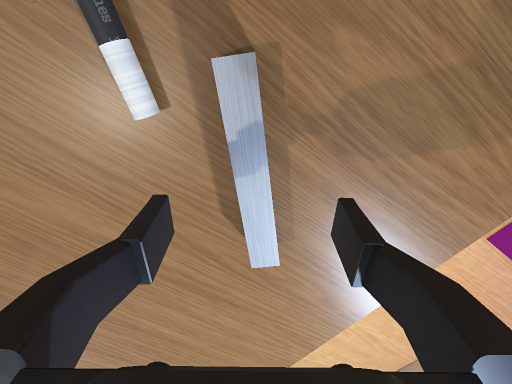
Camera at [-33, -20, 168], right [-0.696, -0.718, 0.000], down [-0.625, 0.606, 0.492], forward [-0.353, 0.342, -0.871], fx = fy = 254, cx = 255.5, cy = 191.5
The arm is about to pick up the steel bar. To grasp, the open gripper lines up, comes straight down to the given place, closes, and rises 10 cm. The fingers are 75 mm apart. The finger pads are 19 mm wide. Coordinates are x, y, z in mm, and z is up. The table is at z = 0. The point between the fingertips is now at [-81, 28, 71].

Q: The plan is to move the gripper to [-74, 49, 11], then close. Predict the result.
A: It's held firmly, and lifts cleanly.
